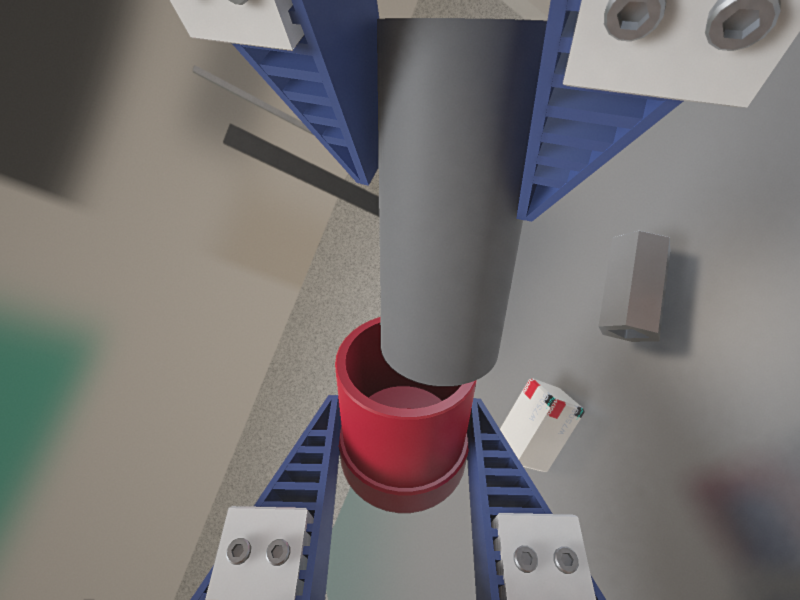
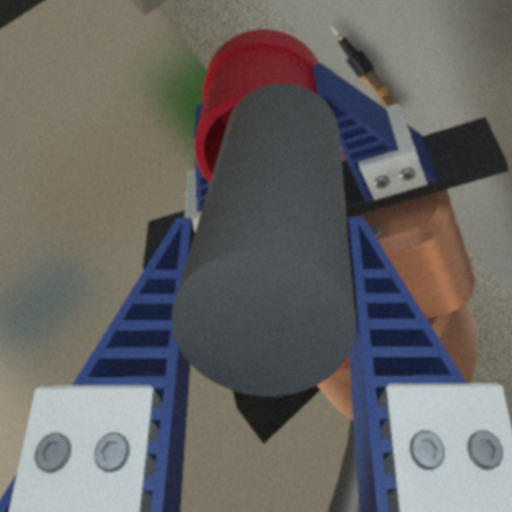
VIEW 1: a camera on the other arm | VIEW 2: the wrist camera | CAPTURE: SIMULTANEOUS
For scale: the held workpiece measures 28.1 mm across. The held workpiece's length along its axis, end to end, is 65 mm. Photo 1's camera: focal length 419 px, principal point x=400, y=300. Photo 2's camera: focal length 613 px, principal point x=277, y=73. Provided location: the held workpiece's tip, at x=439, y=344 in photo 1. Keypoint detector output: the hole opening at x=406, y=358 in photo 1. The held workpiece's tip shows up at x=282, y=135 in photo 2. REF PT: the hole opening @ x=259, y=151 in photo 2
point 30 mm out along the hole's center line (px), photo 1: x=411, y=249
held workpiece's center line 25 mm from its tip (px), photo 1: x=447, y=250
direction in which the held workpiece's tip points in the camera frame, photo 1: [-0.01, 0.84, 0.54]
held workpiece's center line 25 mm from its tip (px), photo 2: x=277, y=188
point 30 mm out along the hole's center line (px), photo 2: x=254, y=229
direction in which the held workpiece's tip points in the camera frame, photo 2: [0.05, -0.36, 0.93]
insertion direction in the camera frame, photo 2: [0.01, -0.44, 0.90]
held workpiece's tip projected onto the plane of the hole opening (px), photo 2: x=282, y=131
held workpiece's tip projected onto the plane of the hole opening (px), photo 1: x=438, y=349

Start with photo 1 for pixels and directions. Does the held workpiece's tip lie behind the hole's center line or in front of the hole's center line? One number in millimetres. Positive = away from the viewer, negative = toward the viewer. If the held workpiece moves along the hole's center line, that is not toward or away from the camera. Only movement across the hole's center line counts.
3.9

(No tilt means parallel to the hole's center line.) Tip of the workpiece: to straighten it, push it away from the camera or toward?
Away

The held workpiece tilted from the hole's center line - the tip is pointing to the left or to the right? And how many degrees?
1° right

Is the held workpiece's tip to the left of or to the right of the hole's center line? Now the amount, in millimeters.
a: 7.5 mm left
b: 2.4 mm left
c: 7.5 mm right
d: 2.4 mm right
c

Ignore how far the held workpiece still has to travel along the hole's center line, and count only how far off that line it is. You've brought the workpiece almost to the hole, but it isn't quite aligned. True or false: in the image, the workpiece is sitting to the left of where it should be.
False
